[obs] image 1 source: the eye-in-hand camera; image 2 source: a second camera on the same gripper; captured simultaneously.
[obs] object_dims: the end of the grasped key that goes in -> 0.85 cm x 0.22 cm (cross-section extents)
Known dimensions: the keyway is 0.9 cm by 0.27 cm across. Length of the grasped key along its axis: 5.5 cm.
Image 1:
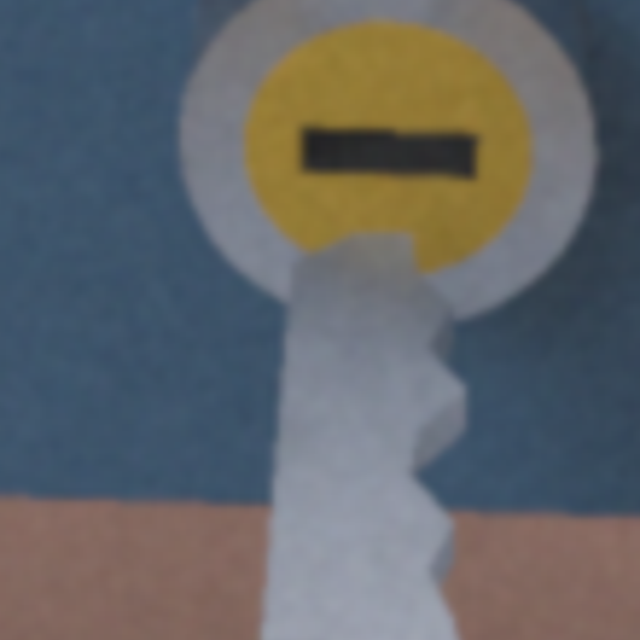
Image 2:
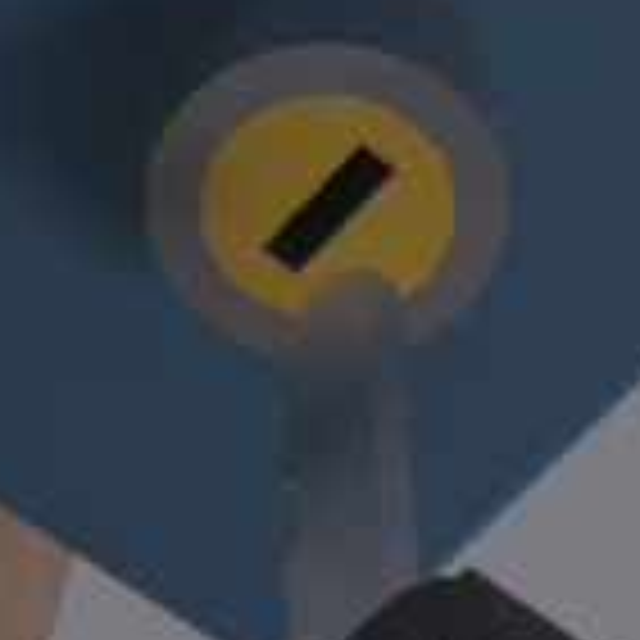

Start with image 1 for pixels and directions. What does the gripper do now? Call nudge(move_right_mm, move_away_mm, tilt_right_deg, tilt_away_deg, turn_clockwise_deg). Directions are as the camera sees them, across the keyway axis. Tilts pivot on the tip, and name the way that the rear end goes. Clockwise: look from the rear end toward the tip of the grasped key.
nudge(0.0, 0.0, 0, 0, 0)
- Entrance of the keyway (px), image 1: [388, 152]
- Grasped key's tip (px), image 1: [383, 253]
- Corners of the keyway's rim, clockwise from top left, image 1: [298, 125], [479, 132], [477, 179], [298, 172]
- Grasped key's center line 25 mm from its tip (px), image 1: [370, 562]
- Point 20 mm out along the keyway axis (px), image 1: [378, 373]
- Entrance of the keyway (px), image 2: [328, 209]
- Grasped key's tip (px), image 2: [332, 300]
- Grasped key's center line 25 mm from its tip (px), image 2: [341, 576]
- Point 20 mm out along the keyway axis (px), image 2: [335, 406]
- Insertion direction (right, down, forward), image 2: [-0.08, -0.66, 0.74]
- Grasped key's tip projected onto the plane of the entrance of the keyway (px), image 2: [329, 209]
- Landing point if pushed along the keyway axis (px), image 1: [388, 151]
